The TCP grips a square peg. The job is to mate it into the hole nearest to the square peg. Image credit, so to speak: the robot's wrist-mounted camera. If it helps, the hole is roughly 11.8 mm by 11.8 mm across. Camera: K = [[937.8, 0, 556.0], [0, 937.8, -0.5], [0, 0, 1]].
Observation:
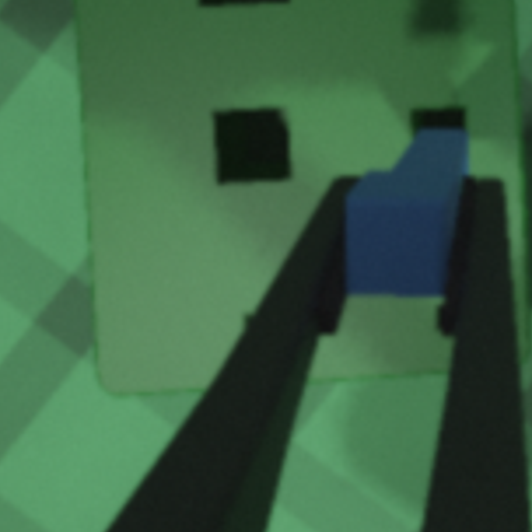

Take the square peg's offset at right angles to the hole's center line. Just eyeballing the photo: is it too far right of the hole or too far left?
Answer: It's too far right.

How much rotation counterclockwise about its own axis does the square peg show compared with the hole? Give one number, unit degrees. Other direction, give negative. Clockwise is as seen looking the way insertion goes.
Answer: -4

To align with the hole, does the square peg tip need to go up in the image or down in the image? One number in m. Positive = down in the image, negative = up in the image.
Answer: -0.0021

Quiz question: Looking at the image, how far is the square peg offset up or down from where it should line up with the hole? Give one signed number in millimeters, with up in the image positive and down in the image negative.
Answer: -2.1 mm

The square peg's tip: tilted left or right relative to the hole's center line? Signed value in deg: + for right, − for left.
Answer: 3

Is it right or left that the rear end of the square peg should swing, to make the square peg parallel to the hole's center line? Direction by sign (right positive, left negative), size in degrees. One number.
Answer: 3

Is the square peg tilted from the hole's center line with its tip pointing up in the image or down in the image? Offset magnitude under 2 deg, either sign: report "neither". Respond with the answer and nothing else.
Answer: up
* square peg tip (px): [444, 154]
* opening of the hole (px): [439, 134]
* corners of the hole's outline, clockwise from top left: [411, 109], [464, 106], [467, 159], [414, 162]
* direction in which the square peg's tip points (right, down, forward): [0.00, -0.06, 1.00]
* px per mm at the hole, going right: 4.5

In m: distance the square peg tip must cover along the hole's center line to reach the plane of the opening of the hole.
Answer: Unclear from nearly end-on: roughly 0.0000 to 0.0200 m. A side view would settle it.
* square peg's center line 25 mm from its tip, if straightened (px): [435, 179]
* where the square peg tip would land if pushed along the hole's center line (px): [448, 143]
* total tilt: 4 deg
